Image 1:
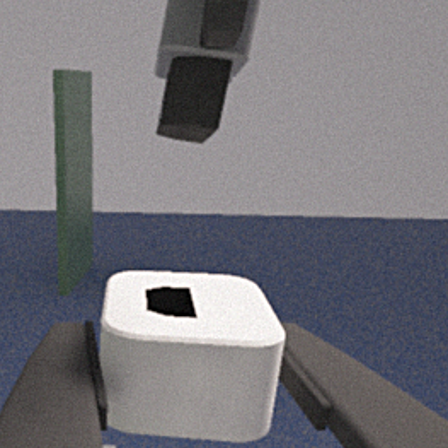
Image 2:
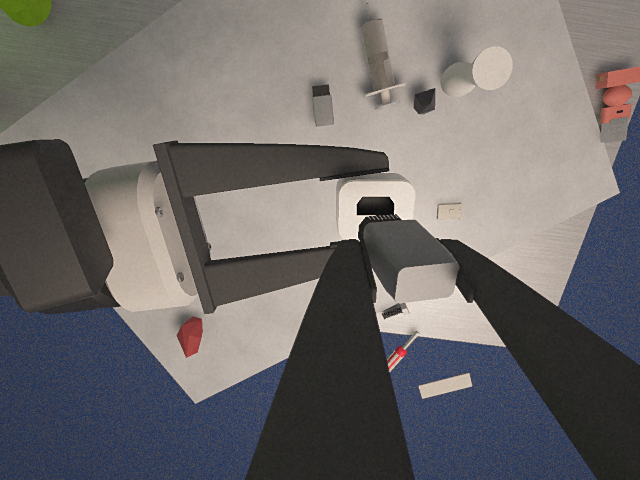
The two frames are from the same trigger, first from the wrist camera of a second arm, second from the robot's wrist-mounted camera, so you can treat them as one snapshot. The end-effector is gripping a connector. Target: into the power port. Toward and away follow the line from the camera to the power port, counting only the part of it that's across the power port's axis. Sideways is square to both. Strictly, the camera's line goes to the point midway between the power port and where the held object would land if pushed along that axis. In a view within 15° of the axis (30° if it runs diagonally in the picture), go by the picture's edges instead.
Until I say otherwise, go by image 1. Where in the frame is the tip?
(183, 134)

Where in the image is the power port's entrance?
(169, 300)

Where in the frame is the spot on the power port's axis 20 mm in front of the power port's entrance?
(178, 196)

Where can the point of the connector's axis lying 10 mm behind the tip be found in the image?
(196, 72)

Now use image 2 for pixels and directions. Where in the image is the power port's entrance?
(375, 205)

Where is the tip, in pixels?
(379, 225)

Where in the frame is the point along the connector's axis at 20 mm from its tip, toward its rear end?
(399, 249)

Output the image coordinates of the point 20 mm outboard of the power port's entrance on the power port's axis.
(382, 218)

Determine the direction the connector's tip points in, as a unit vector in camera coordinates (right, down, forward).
[-0.20, -0.46, 0.87]

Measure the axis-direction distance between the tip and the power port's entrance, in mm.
30.9

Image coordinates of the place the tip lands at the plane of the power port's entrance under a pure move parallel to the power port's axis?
(370, 205)

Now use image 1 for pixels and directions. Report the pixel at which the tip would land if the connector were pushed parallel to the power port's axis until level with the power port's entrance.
(169, 304)

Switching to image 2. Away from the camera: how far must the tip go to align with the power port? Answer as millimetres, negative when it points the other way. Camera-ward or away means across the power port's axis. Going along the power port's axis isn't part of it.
1.4

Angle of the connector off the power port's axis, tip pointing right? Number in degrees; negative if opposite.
-7

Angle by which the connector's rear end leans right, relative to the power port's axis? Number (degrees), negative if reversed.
7

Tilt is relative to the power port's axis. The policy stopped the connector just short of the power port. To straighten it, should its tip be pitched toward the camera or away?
Its tip should be pitched away from the camera.

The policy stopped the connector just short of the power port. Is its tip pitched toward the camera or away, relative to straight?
Its tip is pitched toward the camera.
